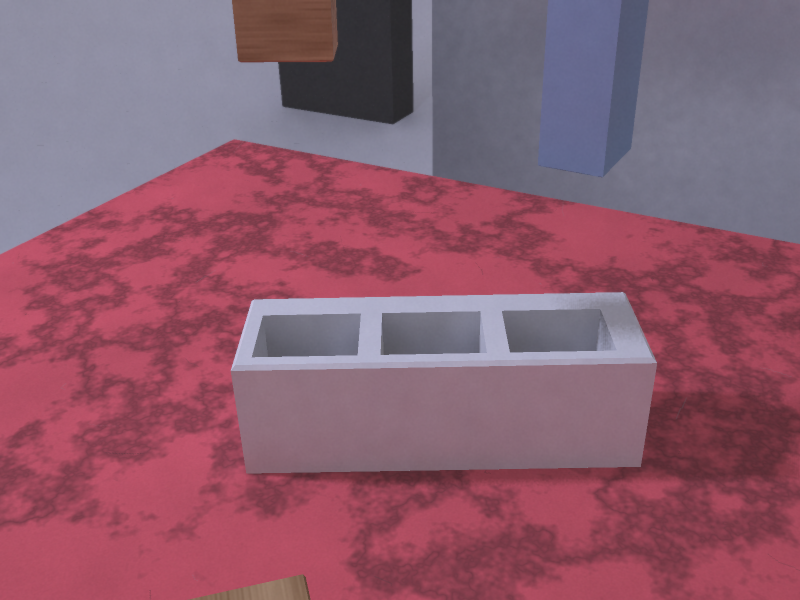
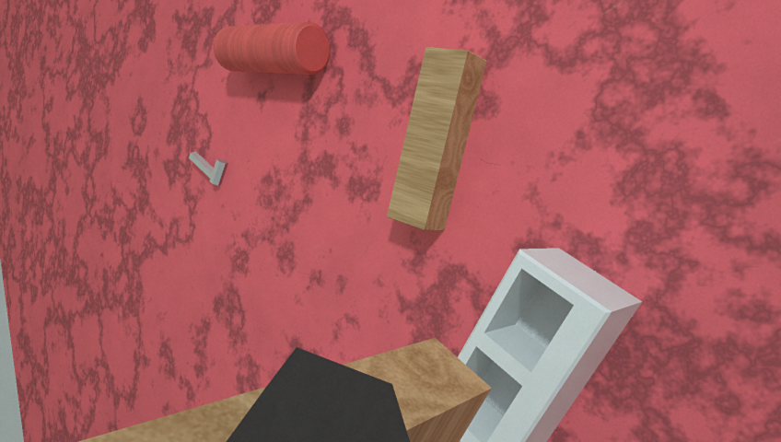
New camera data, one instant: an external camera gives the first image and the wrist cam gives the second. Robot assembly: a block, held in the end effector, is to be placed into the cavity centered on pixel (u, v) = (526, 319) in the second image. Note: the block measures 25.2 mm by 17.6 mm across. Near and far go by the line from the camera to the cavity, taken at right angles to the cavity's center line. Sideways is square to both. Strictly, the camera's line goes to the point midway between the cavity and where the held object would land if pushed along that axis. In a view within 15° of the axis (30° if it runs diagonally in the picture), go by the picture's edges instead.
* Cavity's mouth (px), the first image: (308, 334)
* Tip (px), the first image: (289, 54)
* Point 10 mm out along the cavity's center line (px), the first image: (305, 306)
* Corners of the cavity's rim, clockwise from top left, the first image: (262, 315), (360, 313), (357, 355), (251, 357)
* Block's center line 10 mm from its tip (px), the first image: (287, 16)
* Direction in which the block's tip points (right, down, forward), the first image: [0.01, 0.87, 0.49]
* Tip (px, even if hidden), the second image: (440, 402)
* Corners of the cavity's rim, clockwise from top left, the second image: (521, 268), (573, 305), (531, 372), (483, 332)
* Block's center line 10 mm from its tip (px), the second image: (415, 414)
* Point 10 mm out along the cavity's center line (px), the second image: (514, 323)
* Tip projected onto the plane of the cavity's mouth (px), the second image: (566, 349)
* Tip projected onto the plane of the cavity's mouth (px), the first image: (311, 304)
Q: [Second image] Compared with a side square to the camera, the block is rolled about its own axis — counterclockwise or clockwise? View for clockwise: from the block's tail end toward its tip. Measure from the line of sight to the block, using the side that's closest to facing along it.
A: Counterclockwise
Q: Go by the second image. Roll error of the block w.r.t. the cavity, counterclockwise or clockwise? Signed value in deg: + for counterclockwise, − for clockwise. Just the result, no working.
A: 0
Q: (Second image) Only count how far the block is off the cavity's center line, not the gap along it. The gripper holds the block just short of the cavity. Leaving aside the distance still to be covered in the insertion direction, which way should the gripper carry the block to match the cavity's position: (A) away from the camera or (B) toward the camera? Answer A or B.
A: A
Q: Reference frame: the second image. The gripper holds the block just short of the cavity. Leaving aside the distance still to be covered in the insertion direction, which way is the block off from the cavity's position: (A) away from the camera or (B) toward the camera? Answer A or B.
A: B
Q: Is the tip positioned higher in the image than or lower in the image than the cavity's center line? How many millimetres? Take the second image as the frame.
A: Lower, 14 mm
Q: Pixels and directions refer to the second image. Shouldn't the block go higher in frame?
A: Yes
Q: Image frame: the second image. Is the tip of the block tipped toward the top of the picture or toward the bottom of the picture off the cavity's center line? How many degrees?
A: Up, 1 deg
